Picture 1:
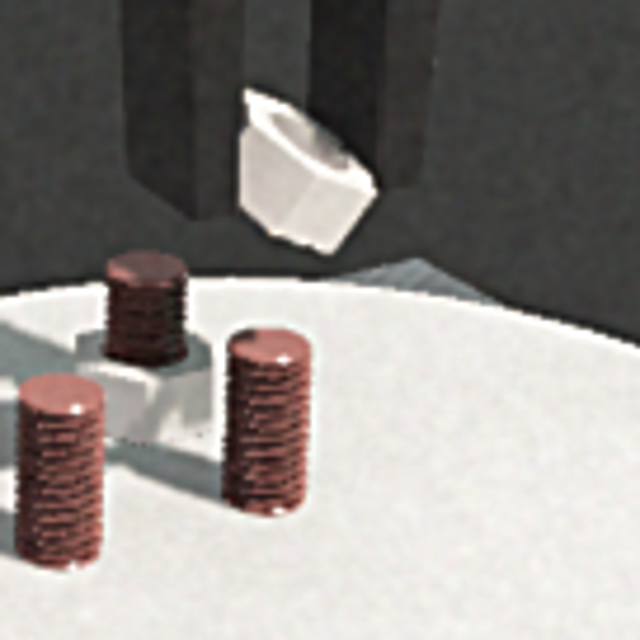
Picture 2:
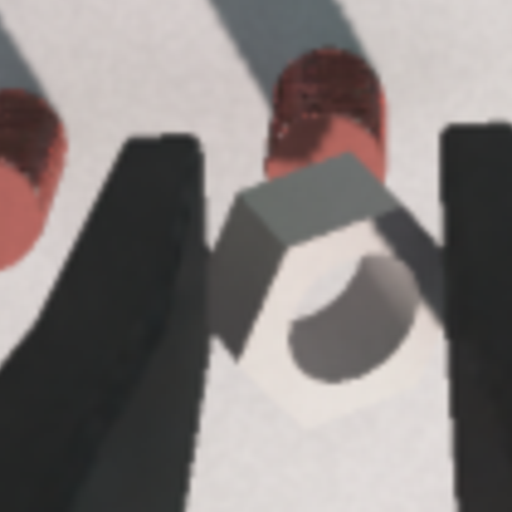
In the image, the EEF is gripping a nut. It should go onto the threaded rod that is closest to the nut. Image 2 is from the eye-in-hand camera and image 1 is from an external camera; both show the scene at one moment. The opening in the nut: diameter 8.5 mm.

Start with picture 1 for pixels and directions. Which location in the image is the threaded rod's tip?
x=269, y=342

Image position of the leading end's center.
x=266, y=202

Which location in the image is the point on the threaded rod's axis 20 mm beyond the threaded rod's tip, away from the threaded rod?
x=277, y=134

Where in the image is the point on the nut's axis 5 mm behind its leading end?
x=298, y=158

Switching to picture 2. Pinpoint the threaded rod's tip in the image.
x=325, y=173

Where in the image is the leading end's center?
x=300, y=258

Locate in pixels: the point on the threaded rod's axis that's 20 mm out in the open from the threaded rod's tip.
x=318, y=284

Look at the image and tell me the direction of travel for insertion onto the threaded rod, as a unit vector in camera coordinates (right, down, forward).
[-0.02, -0.23, 0.97]

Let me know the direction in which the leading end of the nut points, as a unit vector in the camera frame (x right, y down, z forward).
[-0.49, -0.41, 0.76]

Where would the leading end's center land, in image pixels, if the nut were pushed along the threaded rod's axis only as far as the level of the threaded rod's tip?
x=306, y=182

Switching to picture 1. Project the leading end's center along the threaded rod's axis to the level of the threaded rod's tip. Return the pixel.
x=260, y=346

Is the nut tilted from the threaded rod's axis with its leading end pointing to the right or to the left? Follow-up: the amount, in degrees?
Left, 31.7 deg

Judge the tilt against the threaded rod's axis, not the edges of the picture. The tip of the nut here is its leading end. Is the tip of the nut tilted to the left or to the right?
The tip is tilted to the left.

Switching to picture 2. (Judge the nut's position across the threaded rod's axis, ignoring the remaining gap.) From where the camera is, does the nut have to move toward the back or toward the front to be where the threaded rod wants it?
front
